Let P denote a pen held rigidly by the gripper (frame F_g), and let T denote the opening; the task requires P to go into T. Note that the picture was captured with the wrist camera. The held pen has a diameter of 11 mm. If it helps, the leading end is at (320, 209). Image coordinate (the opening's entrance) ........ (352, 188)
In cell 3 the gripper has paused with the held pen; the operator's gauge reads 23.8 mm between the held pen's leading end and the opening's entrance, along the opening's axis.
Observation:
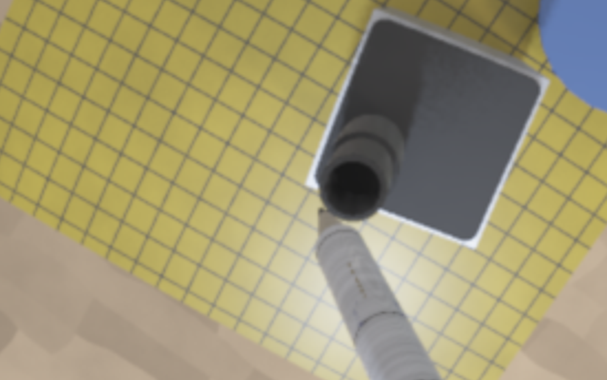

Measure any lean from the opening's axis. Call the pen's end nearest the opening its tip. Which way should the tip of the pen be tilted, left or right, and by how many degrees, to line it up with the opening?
Right, 18 degrees
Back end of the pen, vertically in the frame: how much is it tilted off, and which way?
10°, down
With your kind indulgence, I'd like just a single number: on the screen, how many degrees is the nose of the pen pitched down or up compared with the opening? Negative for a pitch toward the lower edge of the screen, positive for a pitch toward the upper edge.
+10°
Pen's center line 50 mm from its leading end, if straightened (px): (284, 278)
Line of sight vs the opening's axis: 14°
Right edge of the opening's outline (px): (381, 187)
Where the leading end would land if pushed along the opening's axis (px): (332, 186)
